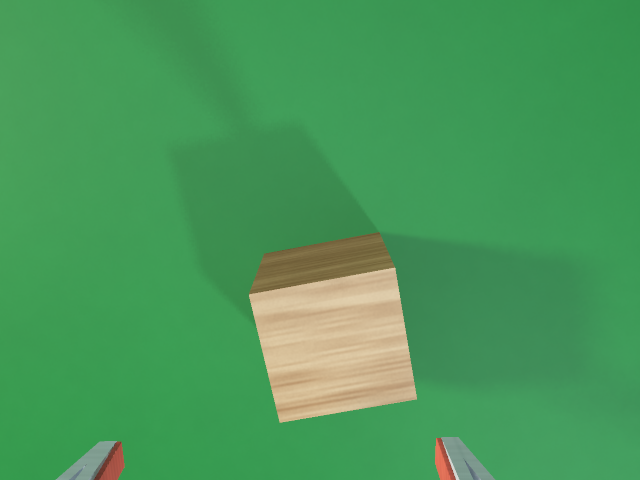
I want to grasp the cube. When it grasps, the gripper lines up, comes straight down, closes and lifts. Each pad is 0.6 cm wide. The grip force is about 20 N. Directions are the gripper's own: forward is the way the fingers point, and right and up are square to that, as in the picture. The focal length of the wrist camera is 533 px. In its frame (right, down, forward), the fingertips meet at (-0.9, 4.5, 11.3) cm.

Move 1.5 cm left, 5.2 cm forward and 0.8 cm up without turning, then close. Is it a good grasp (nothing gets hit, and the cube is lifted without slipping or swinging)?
No

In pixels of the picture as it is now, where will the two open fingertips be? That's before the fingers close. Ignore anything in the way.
(131, 320) and (350, 317)

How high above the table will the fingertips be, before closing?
1.8 cm
